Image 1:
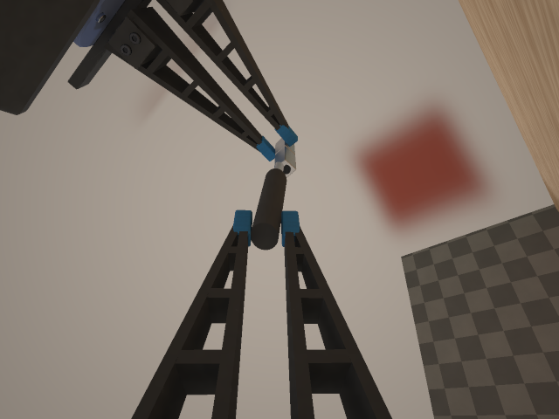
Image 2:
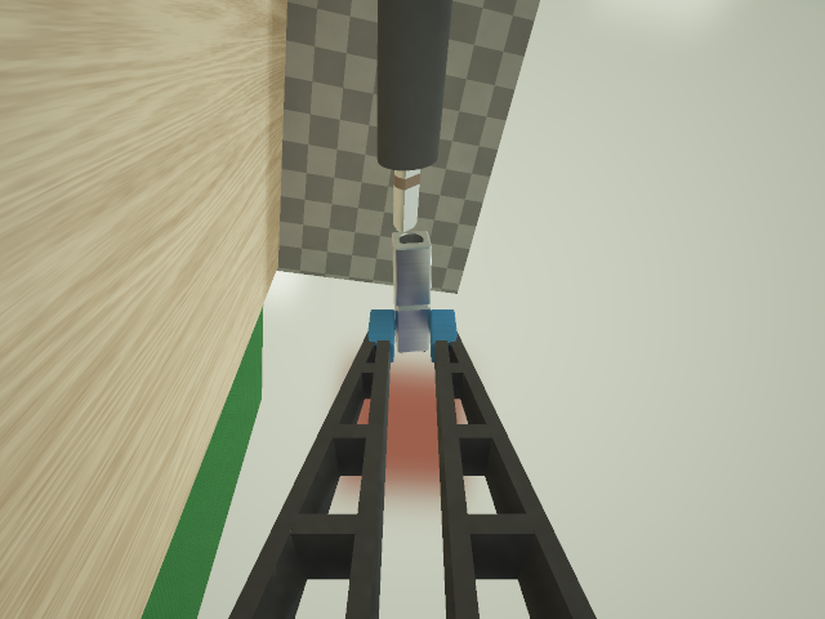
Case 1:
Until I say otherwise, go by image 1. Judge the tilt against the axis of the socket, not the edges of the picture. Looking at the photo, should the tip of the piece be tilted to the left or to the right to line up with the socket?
To the left.
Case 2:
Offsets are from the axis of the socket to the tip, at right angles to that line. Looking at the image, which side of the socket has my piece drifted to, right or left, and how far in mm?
Left, 3.7 mm
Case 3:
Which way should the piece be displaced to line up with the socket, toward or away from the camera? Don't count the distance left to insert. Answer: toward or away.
away
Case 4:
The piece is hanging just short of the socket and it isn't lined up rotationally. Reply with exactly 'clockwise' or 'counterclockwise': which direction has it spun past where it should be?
counterclockwise
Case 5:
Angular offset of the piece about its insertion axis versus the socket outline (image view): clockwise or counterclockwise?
counterclockwise
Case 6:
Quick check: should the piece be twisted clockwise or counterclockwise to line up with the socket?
clockwise
